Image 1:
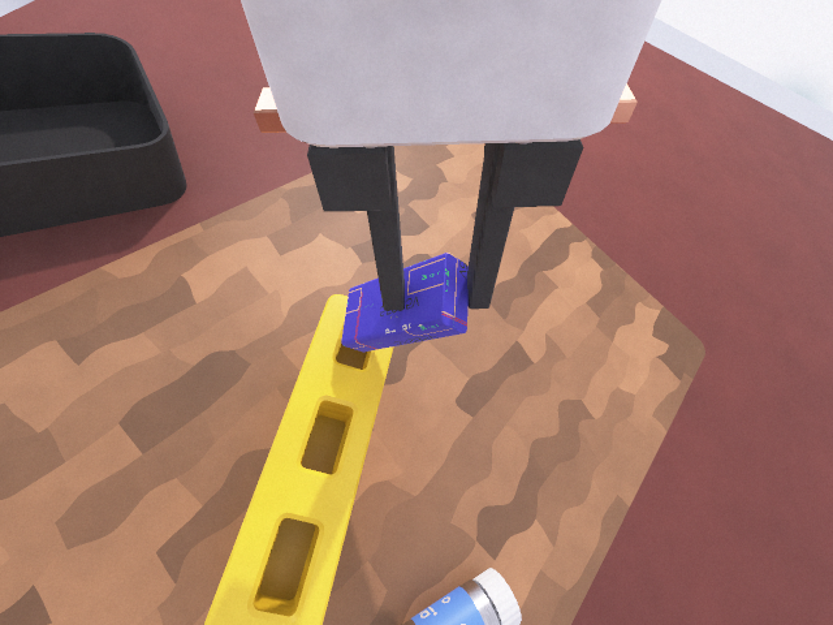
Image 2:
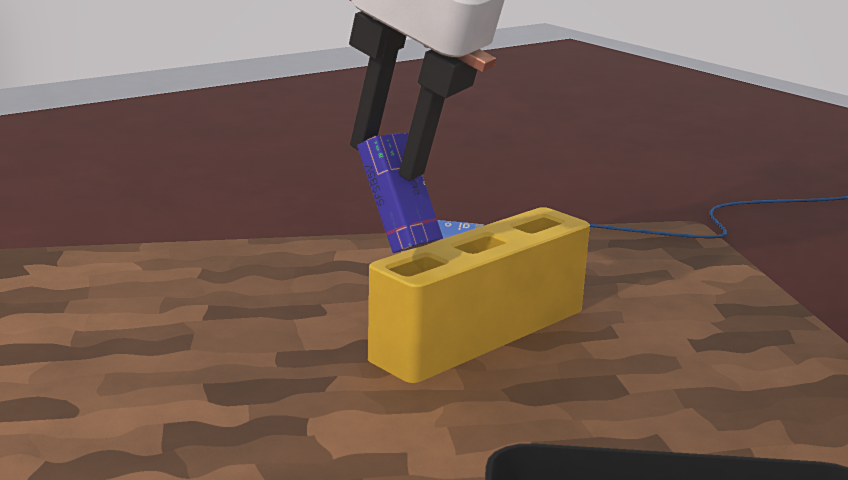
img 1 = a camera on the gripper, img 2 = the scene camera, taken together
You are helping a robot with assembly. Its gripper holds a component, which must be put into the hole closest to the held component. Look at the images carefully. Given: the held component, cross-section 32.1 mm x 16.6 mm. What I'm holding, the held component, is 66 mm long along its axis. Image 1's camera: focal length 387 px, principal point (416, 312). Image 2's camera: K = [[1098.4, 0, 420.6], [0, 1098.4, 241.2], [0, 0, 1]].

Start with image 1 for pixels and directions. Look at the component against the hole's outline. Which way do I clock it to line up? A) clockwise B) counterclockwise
A
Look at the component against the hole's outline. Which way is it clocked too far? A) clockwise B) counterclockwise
B
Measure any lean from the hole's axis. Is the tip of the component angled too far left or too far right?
Too far left
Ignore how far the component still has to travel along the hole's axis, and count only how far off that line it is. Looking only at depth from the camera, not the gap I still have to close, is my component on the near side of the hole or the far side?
It's on the far side.
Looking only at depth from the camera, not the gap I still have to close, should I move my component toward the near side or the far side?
Toward the near side.
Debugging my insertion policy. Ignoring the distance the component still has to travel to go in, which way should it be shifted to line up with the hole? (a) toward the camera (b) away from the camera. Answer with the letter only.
a
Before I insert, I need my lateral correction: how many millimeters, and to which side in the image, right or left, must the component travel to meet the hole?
4.1 mm, right
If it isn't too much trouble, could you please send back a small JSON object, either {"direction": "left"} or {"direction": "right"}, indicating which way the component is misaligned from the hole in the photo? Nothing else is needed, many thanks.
{"direction": "left"}
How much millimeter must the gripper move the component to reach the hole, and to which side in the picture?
4.1 mm to the right
